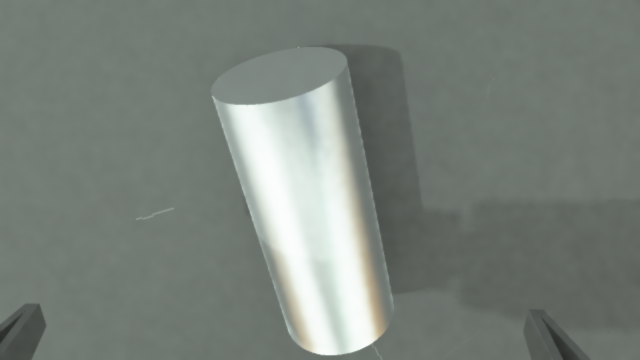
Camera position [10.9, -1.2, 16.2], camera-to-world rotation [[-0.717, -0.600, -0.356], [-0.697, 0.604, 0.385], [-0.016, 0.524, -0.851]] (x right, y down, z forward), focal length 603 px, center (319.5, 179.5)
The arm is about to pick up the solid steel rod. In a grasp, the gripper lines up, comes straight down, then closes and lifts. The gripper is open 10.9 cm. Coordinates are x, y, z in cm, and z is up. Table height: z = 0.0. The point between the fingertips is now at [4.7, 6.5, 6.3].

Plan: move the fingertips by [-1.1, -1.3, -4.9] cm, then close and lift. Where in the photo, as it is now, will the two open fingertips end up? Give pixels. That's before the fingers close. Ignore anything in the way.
[167, 192] and [539, 195]

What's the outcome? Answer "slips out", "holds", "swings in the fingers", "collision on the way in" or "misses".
holds
